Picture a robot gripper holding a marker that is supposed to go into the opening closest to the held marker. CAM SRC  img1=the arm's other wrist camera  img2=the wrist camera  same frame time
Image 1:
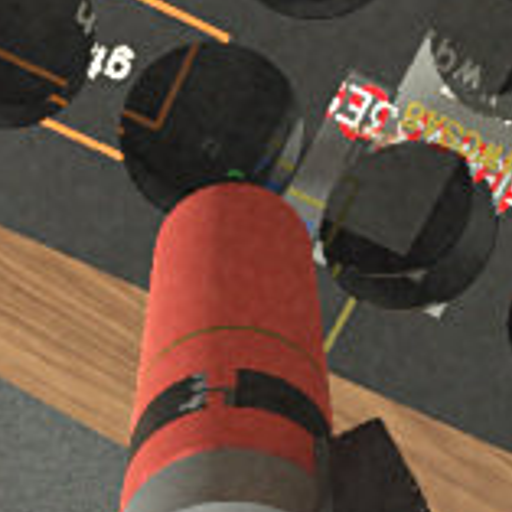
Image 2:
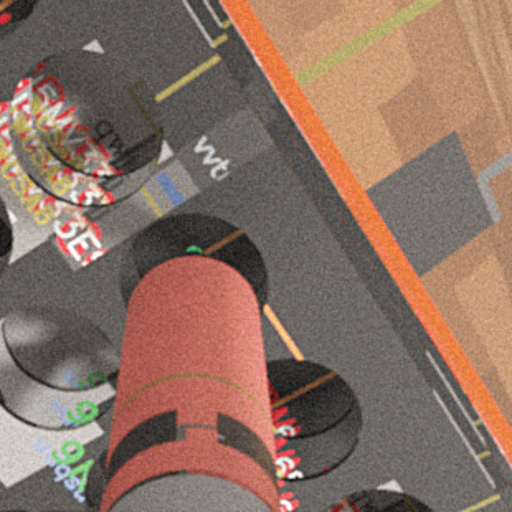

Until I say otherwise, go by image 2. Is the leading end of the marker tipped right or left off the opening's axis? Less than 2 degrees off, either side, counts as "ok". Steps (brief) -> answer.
Leading end at [193, 251]
50 mm back along its center line: [192, 398]
If it were straight, that would be at [152, 410]
The difference has a component of 35.7 px right
At about 8.72 px/mm, that's 35.7 / 8.72 = 4.1 mm
Its rear end leans asin(4.1 / 50) = 5° that way, so its leading end points left
=> Left
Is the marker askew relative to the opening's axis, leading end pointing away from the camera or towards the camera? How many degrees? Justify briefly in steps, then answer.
Leading end at [193, 251]
50 mm back along its center line: [192, 398]
If it were straight, that would be at [152, 410]
The difference has a component of 20.4 px towards the camera
At about 7.62 px/mm, that's 20.4 / 7.62 = 2.7 mm
Its rear end leans asin(2.7 / 50) = 3° that way, so its leading end points away from the camera
=> Away, 3 degrees
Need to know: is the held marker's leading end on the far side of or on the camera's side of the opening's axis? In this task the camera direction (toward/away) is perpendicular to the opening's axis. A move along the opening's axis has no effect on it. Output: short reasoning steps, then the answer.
Image 2: leading end at [193, 251], opening at [193, 284]
Image 1: leading end at [234, 177], opening at [211, 135]
Let g be the gap along the axis, d the offset away from image 2's camera, and s the offset to the right in image 2
s ≈ -1.3 mm
In image 2 it looks -4.8 mm out along the axis: 0.4 g + 0.92 d + 0.01 s = -4.8
In image 1 it looks 5.6 mm out along the axis: 0.24 g - 0.97 d + 0.09 s = 5.6
Solving: g = 1.0 mm, d = -5.6 mm
=> Camera's side
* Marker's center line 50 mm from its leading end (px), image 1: [233, 354]
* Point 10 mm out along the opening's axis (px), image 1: [215, 155]
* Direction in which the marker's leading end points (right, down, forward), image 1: [0.02, -0.48, 0.88]
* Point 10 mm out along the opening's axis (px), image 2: [187, 311]
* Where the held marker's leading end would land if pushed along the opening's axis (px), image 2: [194, 249]
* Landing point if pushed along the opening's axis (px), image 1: [234, 174]
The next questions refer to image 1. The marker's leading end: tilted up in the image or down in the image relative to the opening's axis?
Up
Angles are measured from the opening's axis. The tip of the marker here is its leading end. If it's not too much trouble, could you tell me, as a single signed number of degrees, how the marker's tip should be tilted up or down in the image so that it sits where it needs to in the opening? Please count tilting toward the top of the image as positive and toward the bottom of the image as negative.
-4°
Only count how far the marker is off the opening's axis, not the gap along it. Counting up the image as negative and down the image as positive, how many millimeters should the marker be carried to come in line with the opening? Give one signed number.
-5.1 mm
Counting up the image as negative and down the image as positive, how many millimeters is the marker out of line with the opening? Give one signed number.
+5.1 mm
